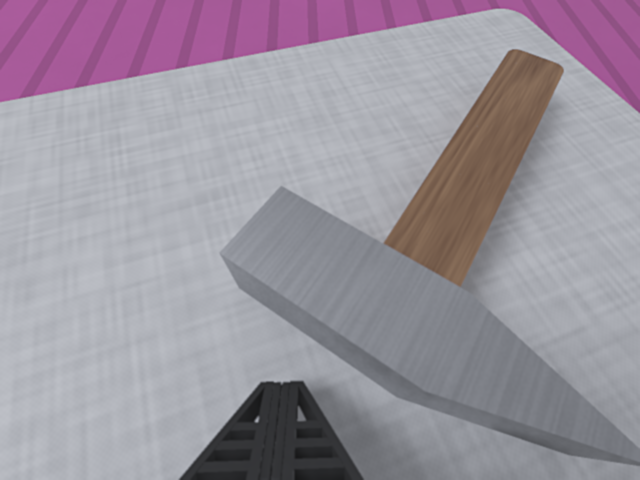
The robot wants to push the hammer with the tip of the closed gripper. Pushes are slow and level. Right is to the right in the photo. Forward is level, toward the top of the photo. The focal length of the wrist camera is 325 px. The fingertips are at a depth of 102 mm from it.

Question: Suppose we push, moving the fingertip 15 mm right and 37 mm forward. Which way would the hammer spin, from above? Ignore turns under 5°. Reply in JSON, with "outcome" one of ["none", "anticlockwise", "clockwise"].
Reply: {"outcome": "clockwise"}
